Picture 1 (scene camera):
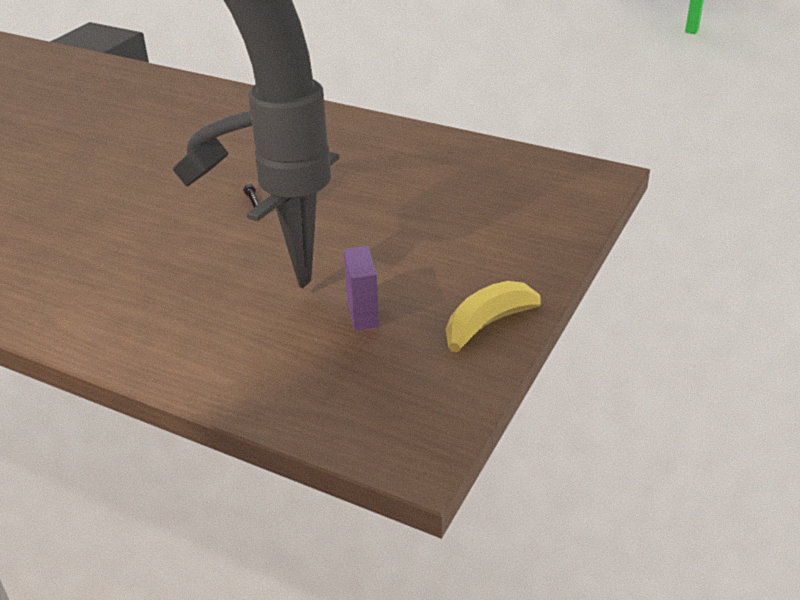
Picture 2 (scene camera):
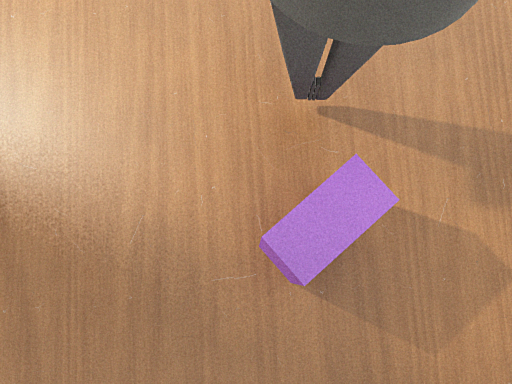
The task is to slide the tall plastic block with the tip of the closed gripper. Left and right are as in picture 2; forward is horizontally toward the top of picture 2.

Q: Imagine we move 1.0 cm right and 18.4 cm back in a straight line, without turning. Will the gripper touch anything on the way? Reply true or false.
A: true
